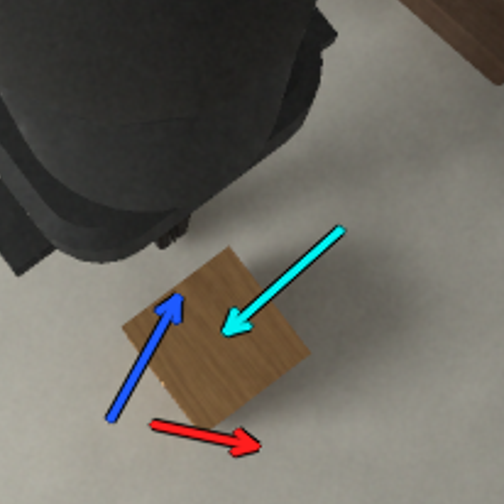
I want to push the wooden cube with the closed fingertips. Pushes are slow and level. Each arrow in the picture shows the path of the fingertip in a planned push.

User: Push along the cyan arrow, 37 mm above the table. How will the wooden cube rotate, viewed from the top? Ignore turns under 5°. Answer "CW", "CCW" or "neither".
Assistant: neither
